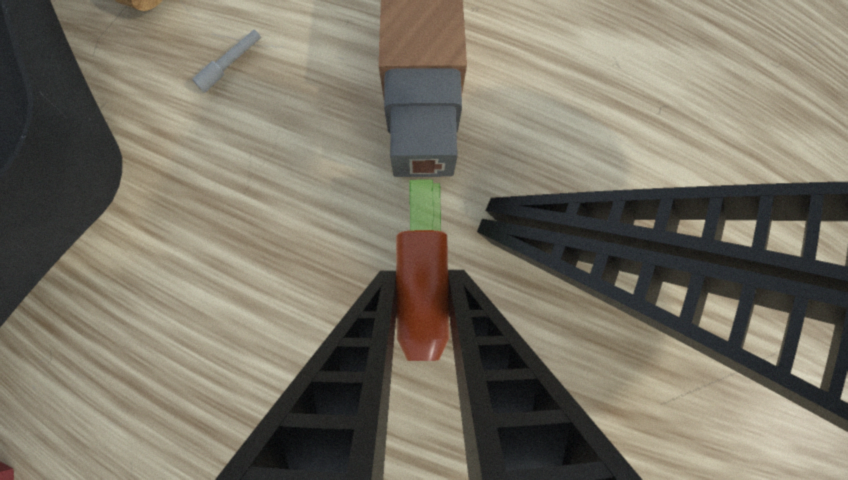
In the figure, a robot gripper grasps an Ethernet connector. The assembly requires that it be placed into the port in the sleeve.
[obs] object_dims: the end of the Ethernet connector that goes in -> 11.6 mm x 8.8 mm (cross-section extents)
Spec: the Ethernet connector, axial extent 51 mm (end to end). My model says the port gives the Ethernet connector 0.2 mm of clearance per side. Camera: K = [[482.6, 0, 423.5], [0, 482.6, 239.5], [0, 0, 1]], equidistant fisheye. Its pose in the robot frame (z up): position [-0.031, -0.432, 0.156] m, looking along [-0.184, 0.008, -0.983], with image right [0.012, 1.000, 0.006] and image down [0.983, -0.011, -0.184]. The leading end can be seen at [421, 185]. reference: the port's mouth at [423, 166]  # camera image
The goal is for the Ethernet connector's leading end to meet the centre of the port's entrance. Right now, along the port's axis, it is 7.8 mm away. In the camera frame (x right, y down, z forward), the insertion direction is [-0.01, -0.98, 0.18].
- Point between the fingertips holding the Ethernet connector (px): [422, 286]

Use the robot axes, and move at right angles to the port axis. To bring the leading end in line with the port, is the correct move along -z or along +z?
-z
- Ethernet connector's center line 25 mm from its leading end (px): [422, 269]
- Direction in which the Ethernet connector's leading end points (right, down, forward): [-0.01, -0.98, 0.18]
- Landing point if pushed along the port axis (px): [420, 160]

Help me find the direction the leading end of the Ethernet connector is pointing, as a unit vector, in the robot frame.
[-1.00, 0.00, 0.00]

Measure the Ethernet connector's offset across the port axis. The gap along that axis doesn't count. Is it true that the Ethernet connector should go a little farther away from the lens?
Yes

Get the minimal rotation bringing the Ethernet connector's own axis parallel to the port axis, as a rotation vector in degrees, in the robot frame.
[0, 0, 0]
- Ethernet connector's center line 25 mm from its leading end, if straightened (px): [422, 269]

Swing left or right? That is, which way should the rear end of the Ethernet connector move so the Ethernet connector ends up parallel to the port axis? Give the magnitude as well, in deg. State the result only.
0.0 degrees

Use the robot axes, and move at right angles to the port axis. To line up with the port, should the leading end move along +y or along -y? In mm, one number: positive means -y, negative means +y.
-0.8

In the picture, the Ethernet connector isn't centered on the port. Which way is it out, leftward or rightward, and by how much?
Leftward, 0.8 mm

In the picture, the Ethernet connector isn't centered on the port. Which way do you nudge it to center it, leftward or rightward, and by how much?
Rightward, 0.8 mm
